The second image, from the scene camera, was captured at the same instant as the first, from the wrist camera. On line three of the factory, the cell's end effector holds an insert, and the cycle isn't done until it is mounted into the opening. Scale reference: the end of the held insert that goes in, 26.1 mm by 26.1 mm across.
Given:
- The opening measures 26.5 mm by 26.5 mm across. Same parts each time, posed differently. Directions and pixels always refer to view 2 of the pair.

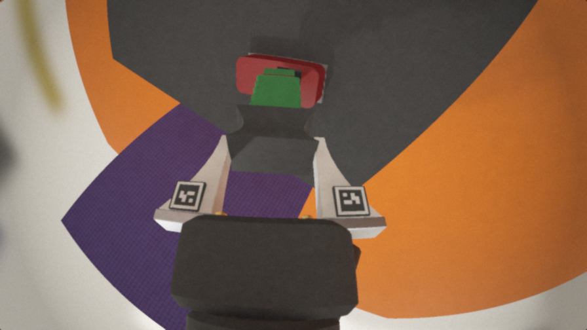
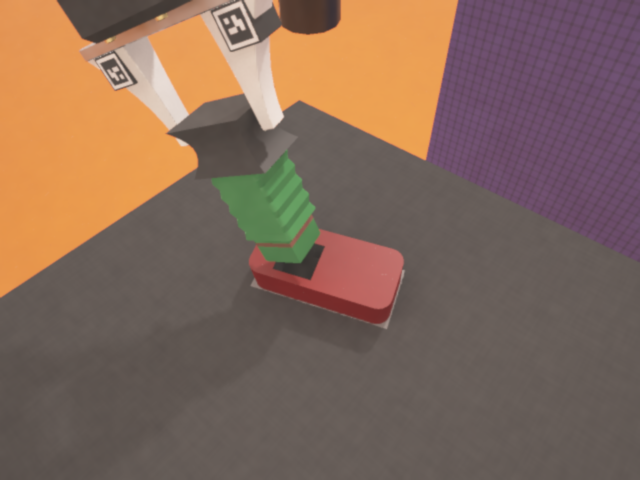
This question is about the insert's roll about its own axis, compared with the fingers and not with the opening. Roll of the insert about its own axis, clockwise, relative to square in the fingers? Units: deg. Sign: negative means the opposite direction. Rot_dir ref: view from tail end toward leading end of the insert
3
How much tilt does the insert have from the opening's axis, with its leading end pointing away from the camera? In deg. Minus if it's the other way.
-25
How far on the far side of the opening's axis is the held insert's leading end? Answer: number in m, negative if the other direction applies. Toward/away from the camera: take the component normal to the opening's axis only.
-0.0046
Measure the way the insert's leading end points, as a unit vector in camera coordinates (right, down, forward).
[0.37, 0.75, 0.54]

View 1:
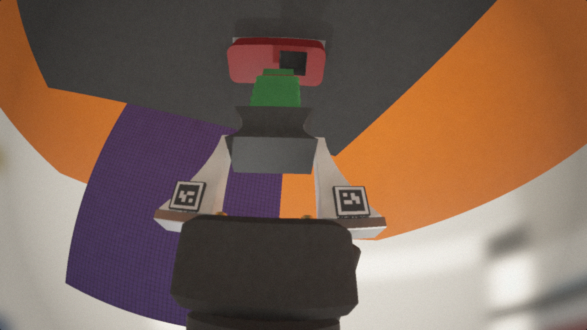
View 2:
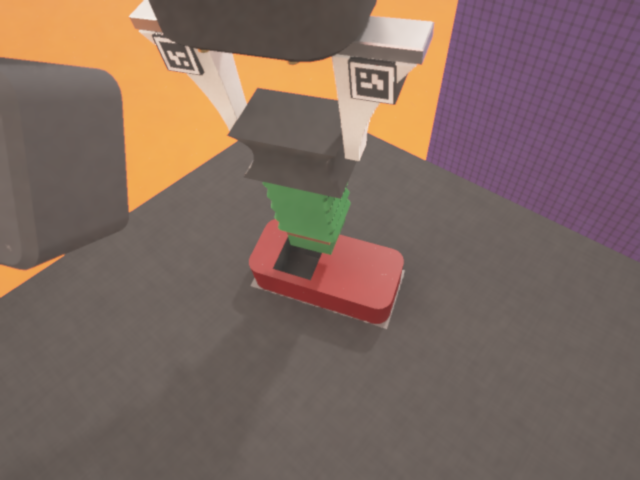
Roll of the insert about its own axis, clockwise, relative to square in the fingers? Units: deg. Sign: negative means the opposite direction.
0
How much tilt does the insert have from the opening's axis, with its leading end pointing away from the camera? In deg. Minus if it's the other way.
-1
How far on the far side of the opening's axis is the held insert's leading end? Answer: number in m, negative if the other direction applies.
0.0023
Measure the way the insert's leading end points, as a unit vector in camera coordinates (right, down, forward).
[0.12, 0.54, 0.83]

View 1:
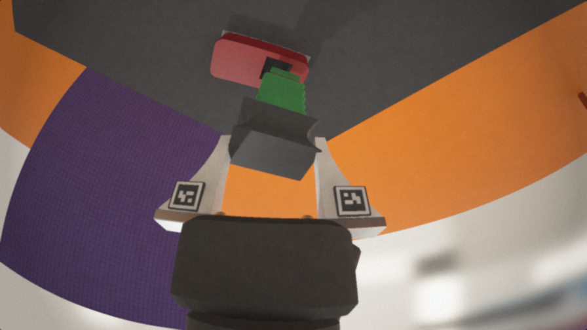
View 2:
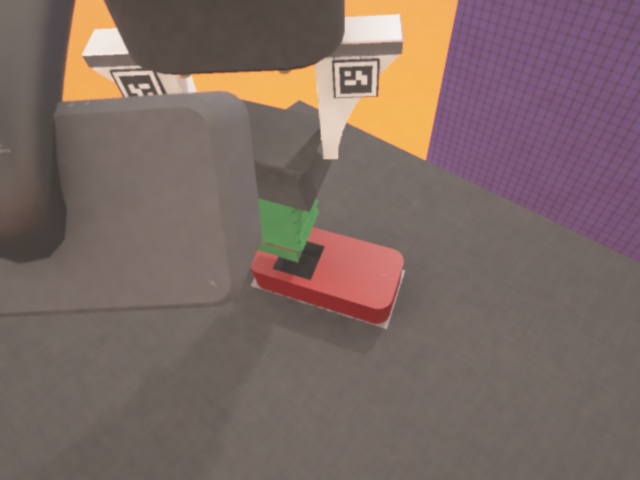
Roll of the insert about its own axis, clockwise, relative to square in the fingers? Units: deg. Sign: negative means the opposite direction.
18
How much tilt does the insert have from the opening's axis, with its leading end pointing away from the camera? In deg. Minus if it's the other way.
1
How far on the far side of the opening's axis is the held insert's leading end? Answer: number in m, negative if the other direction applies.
0.0039
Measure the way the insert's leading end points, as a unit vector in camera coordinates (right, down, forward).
[0.04, 0.52, 0.85]

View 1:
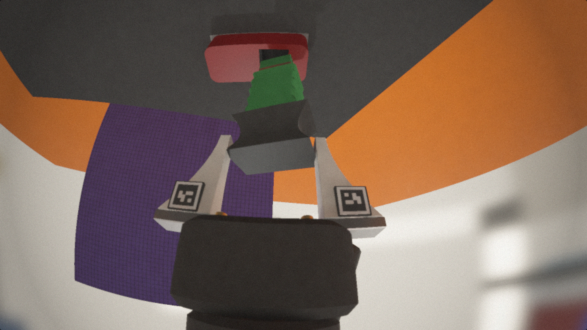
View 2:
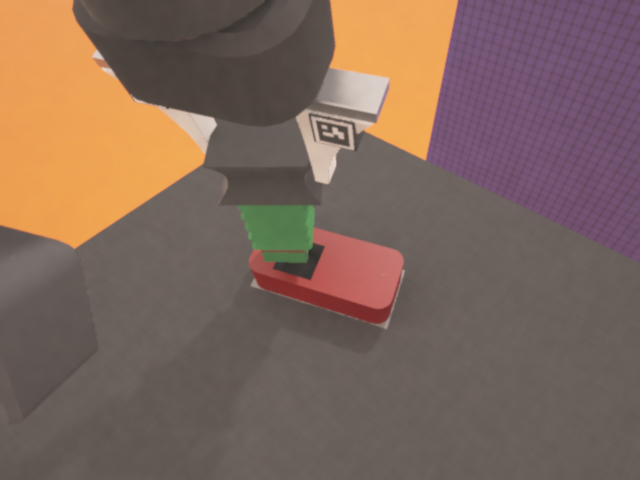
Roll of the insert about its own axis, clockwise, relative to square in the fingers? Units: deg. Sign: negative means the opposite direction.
-18
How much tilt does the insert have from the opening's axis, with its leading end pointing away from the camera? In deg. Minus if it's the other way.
0
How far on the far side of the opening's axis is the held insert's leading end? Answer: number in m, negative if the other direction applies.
0.0038
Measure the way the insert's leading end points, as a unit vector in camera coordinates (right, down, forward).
[0.06, 0.54, 0.84]

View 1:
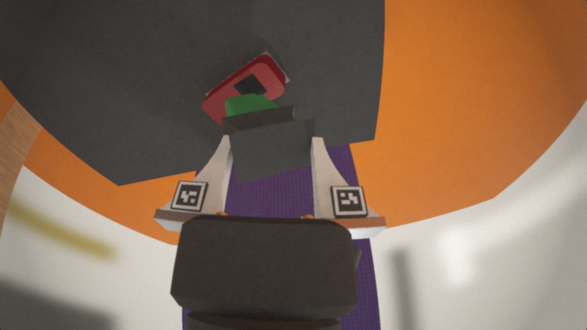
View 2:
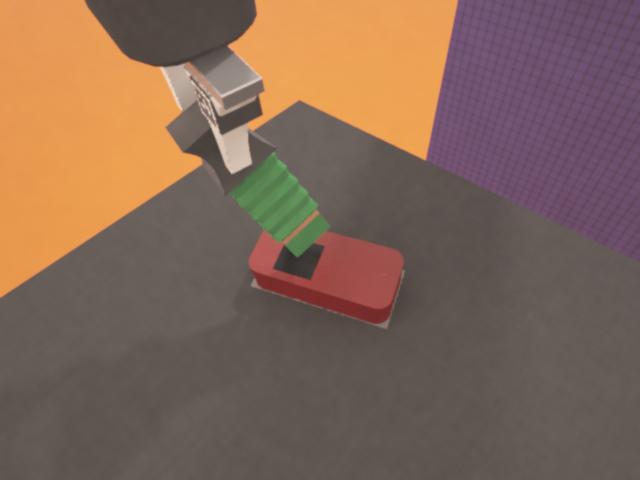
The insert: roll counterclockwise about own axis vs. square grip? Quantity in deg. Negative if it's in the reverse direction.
3
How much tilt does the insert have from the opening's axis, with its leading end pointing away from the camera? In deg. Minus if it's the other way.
-18
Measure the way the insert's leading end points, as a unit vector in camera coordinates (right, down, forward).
[0.54, 0.60, 0.59]
